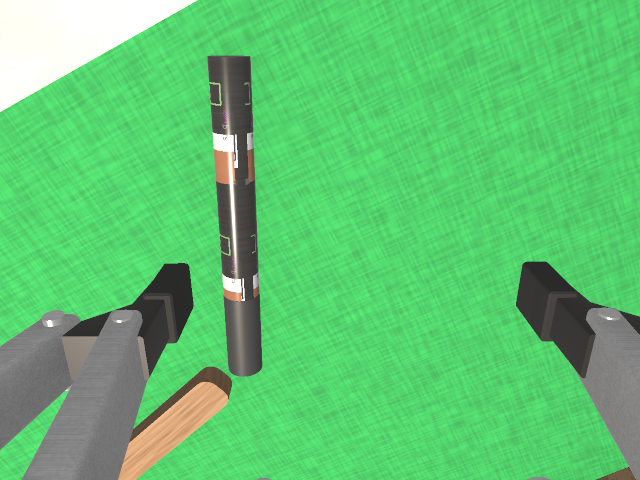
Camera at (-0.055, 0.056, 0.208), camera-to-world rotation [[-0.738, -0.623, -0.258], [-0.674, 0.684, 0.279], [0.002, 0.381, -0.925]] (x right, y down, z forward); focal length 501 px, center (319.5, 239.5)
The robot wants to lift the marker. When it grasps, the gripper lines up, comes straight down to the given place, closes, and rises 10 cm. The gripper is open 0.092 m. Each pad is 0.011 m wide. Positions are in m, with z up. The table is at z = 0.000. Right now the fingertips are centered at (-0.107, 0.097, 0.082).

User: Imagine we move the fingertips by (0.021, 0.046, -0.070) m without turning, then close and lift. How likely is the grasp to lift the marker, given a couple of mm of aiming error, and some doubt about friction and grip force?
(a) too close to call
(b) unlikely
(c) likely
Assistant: a

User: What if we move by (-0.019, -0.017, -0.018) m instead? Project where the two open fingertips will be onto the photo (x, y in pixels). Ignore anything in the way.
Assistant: (286, 260) and (578, 259)

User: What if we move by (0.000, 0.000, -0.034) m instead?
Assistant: (215, 239) and (481, 238)

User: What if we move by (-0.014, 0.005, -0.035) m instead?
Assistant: (236, 273) and (495, 272)

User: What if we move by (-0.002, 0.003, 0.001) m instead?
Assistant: (191, 298) and (517, 297)
